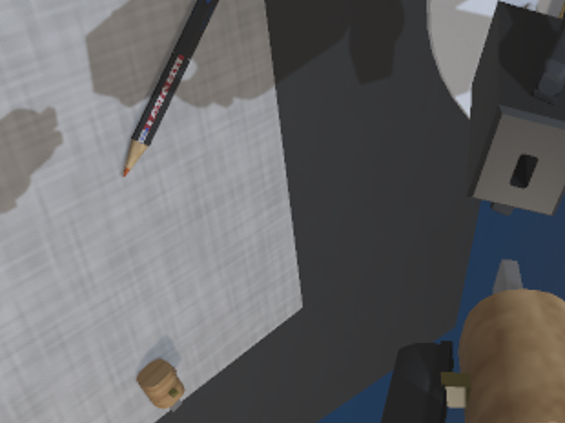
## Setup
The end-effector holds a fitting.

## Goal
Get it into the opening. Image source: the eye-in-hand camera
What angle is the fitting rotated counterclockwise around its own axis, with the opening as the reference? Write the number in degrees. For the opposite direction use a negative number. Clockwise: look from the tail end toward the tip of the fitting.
4
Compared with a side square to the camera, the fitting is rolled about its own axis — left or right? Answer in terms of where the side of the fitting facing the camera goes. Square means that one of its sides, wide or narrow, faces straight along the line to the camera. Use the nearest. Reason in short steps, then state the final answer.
Across its tip, its midline runs from (496, 274) to (512, 276)
Square to the camera, that would run from (496, 276) to (513, 273)
So it's rolled about 21° right
Final answer: Right
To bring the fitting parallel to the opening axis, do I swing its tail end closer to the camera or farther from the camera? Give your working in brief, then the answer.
If it were straight, the fitting would be seen about 45° from end-on
It's seen about 42° from end-on
Its tail end leans 45 - 42 = 3° closer to the camera, so its tip points farther from the camera
Final answer: Farther
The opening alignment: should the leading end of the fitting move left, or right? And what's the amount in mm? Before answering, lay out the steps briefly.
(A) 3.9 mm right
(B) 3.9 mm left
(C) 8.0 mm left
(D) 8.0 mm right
Tip at (504, 275), opening at (523, 171)
Gap along the axis ≈ 28.8 mm
Pushed straight in, it lands at (503, 170)
Its miss has a component of 20.1 px left
Scale that way ≈ 5.13 px/mm
Offset = 20.1 / 5.13 = 3.9 mm
Final answer: A
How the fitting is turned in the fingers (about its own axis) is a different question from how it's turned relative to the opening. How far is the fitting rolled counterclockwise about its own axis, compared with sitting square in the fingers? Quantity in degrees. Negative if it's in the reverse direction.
-13
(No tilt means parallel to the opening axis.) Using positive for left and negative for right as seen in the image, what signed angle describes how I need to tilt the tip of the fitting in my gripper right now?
-6°
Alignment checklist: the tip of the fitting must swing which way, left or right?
right
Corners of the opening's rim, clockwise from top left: (520, 153), (539, 157), (526, 189), (508, 185)
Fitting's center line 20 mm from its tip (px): (520, 365)
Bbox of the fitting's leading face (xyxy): [492, 258, 517, 291]
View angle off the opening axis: 37°
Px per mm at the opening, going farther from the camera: 4.1
